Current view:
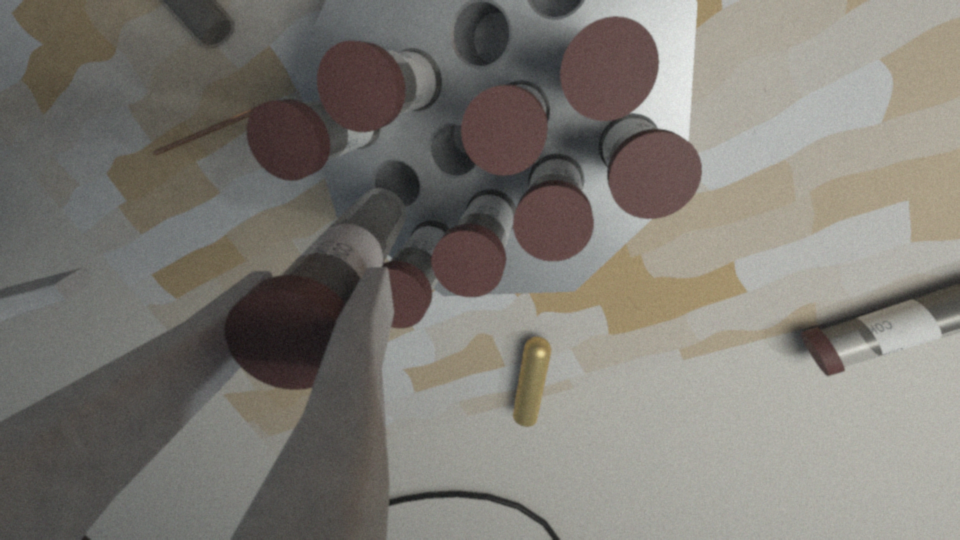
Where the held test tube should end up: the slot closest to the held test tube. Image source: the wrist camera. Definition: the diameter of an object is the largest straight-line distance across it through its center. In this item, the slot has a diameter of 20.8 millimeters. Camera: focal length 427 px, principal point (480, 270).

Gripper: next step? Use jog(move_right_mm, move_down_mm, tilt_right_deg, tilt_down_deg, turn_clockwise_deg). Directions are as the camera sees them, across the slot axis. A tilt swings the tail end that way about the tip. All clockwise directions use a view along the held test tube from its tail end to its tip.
jog(-0.2, -5.8, -10, 2, 0)
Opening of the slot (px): (396, 185)
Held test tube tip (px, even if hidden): (381, 212)
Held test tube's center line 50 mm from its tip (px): (346, 259)
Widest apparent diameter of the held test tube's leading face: 46 px
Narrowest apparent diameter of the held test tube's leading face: 41 px
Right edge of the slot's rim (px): (419, 186)
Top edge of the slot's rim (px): (394, 161)
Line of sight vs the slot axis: 26 degrees
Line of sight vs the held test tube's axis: 21 degrees
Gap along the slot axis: 19.5 mm
